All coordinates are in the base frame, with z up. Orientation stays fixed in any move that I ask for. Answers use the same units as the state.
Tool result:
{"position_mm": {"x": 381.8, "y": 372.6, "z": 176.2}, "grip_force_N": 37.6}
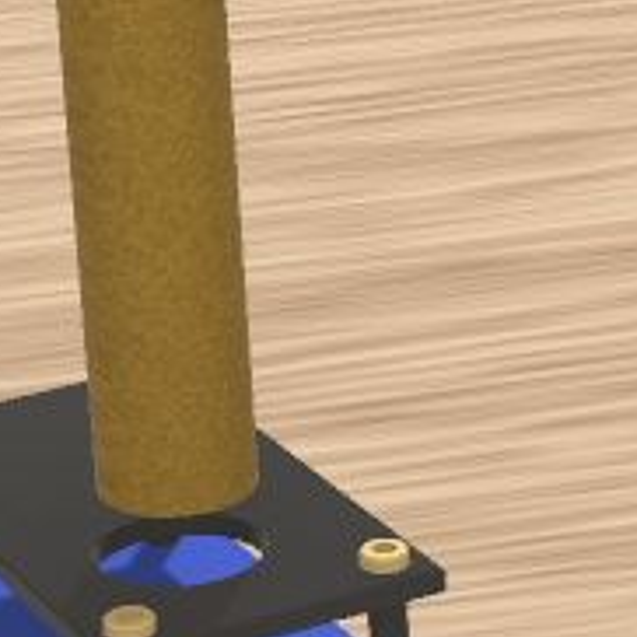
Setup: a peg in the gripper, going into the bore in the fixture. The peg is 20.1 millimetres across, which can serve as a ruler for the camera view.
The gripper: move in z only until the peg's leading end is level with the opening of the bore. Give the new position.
{"x": 381.8, "y": 372.6, "z": 167.3}
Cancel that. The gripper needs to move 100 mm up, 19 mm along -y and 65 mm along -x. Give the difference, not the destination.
{"x": -65.0, "y": -19.0, "z": 100.0}
